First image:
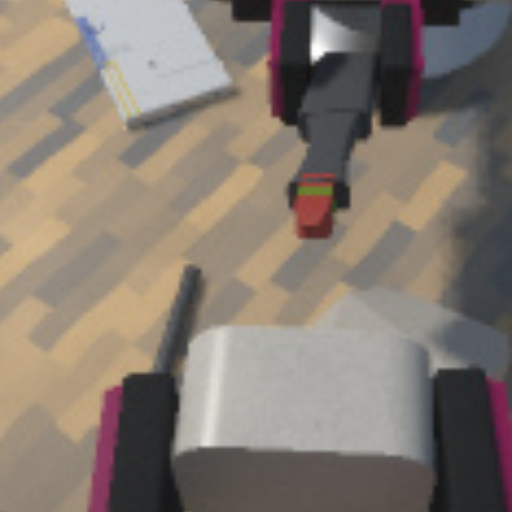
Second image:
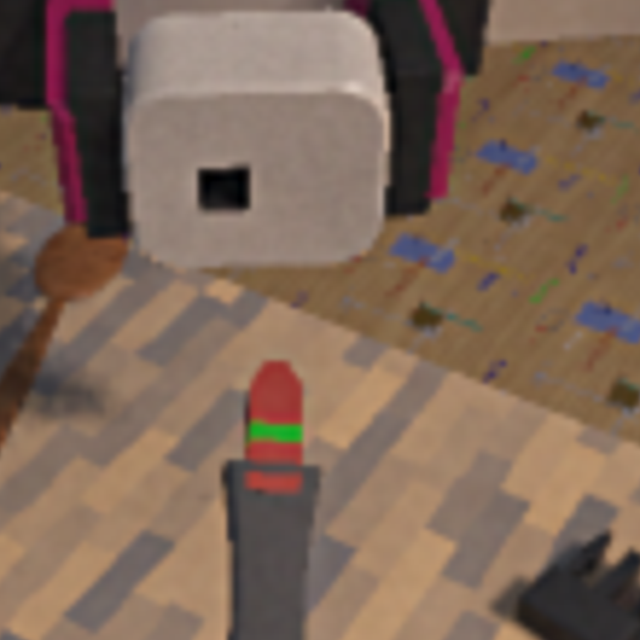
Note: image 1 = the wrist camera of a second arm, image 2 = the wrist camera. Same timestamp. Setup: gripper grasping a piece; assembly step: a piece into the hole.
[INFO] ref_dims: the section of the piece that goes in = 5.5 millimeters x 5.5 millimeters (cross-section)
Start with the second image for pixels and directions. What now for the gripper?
Tilt the piece's tail end 4° right and 23° closer to the camera, pivoting on its tip. Turn it 7° counterclockwise, as seen from its tail end. Move the piece 0.0051 m left and 0.0036 m closer to the camera. Then push it straight in.
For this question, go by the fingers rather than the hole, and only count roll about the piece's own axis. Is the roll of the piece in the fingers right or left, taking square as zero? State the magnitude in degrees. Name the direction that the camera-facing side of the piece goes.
Can't tell exactly from this view: probably between 16° left and 18° right. A closer look or another angle would help.
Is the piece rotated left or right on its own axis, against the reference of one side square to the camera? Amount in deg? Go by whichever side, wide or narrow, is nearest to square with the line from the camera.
Hard to tell from this view: probably between 2° right and 36° right. I'd look again from closer, or from another side.
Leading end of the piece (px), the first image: (310, 232)
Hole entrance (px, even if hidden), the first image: (338, 377)
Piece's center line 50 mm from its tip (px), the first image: (337, 110)
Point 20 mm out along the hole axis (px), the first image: (343, 254)
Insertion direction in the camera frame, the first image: [-0.05, 0.76, -0.65]
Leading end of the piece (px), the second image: (275, 365)
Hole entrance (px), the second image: (223, 189)
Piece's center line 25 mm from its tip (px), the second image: (267, 593)
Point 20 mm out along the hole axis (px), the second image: (225, 300)
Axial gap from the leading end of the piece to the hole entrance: 0.0264 m
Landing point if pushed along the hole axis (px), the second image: (267, 214)
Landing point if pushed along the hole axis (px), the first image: (300, 388)
